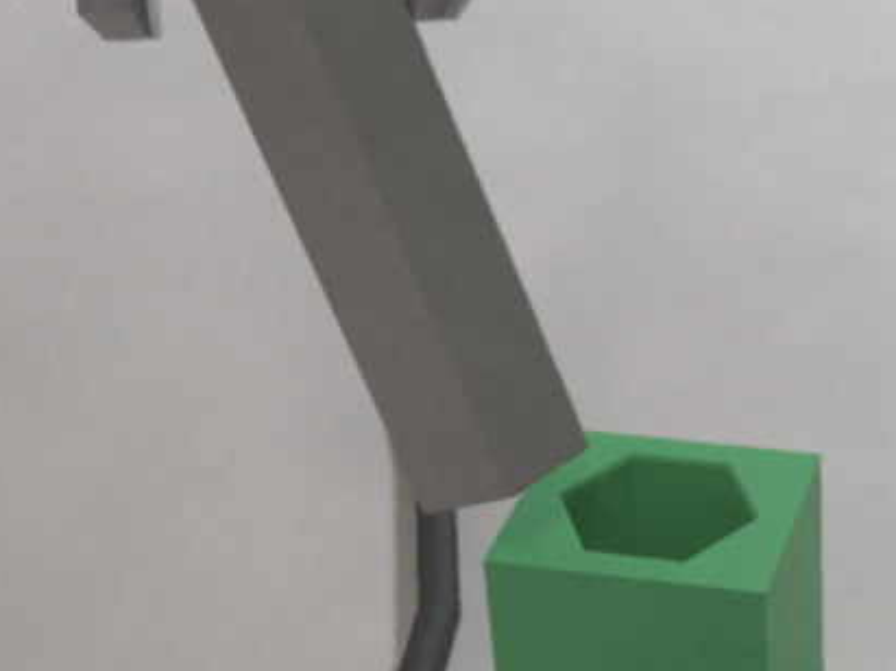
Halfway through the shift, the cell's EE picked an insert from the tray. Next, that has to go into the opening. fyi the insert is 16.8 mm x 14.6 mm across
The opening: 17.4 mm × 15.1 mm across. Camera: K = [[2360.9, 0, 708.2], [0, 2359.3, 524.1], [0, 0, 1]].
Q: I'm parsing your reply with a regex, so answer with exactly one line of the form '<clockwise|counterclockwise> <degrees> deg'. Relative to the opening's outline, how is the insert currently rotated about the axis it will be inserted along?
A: clockwise 5 deg
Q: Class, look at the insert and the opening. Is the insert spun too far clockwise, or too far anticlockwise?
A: clockwise
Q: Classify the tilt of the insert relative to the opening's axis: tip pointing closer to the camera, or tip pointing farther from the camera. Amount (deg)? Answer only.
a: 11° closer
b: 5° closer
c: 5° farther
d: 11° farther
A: a
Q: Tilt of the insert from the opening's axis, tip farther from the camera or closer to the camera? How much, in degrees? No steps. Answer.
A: closer, 11°
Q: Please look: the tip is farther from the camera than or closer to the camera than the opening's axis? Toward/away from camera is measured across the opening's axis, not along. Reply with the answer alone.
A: closer
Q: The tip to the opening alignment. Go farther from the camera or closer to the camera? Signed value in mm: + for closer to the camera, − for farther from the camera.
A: -3.6
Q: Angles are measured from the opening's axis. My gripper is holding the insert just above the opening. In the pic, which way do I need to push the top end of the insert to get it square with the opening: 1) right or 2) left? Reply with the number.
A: 1
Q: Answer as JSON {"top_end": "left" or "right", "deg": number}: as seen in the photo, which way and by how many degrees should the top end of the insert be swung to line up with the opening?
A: {"top_end": "right", "deg": 17}
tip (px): (504, 466)
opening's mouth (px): (656, 505)
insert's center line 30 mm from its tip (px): (360, 134)
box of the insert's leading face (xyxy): [421, 420, 589, 514]
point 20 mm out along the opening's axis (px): (645, 301)
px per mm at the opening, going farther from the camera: 6.3
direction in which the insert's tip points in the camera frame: [0.34, 0.86, 0.38]
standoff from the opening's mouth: 7.4 mm
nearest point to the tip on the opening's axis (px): (652, 432)
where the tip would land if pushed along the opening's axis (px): (511, 540)
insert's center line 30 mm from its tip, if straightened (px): (471, 133)
